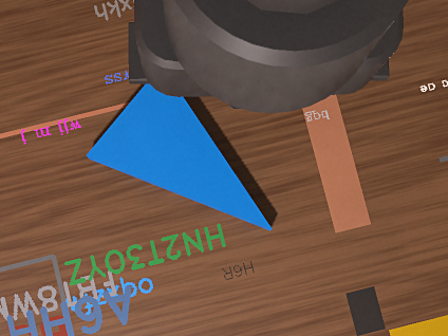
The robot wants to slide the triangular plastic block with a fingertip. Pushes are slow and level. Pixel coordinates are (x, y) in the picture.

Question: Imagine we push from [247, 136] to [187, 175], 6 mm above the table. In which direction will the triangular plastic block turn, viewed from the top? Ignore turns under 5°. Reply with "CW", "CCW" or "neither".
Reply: CW
